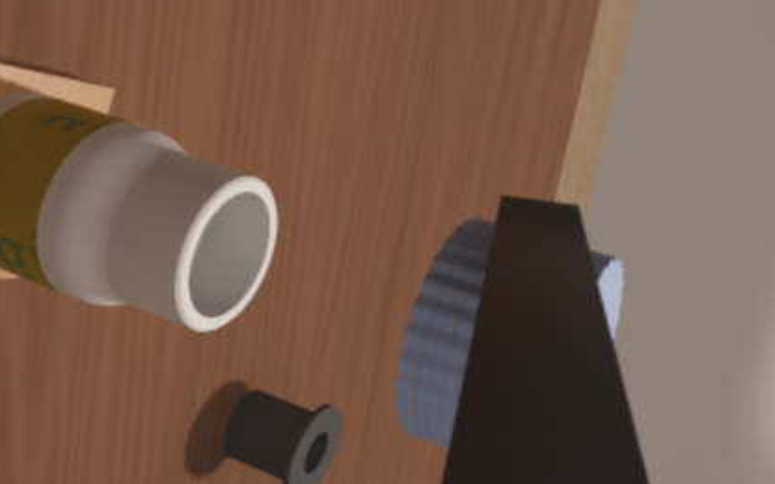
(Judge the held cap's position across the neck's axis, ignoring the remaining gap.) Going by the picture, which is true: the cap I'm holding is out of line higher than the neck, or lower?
higher

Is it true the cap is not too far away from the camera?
Yes

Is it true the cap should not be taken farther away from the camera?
No

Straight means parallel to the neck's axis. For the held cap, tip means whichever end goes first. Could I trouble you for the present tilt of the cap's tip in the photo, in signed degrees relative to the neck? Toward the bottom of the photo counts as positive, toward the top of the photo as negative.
+2°
